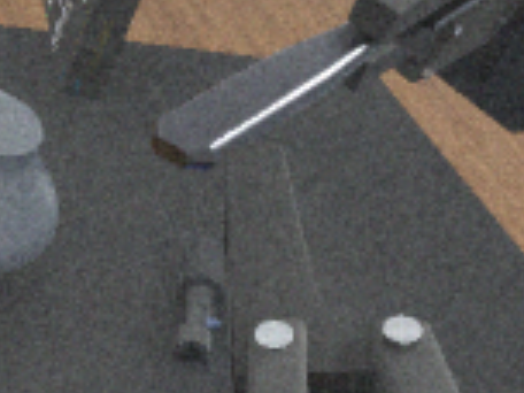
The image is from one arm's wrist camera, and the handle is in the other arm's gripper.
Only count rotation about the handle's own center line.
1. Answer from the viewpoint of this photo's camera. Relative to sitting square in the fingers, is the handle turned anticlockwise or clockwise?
anticlockwise

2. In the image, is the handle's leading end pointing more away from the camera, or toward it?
toward
